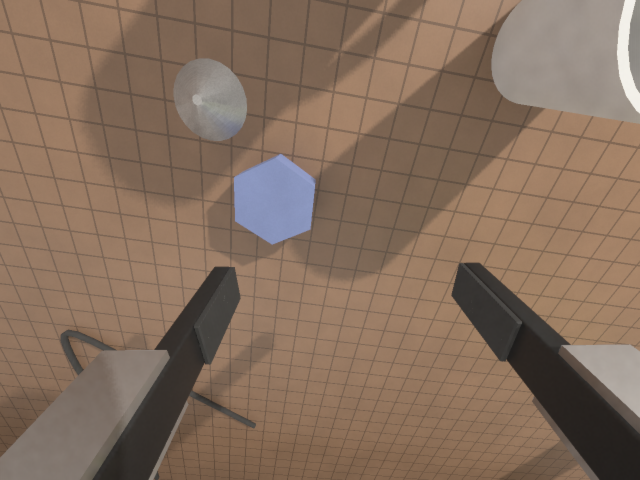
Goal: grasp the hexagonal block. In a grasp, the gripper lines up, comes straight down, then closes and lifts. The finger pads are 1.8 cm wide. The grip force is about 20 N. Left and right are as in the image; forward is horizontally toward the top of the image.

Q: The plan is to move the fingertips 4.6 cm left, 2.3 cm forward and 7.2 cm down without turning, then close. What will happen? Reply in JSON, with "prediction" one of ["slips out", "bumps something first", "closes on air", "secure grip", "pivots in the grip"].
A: {"prediction": "secure grip"}

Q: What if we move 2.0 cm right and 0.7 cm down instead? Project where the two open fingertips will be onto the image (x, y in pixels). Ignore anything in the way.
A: [283, 274] and [488, 271]
